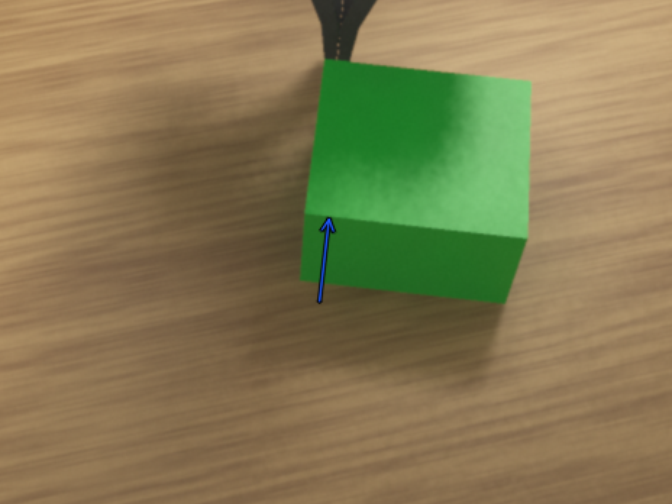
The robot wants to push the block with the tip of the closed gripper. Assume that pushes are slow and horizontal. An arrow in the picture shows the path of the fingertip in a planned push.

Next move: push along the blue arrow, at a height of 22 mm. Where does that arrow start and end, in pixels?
From [319, 301] to [329, 219]

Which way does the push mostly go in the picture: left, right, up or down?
up

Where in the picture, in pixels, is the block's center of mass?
[414, 181]

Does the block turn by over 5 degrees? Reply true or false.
true
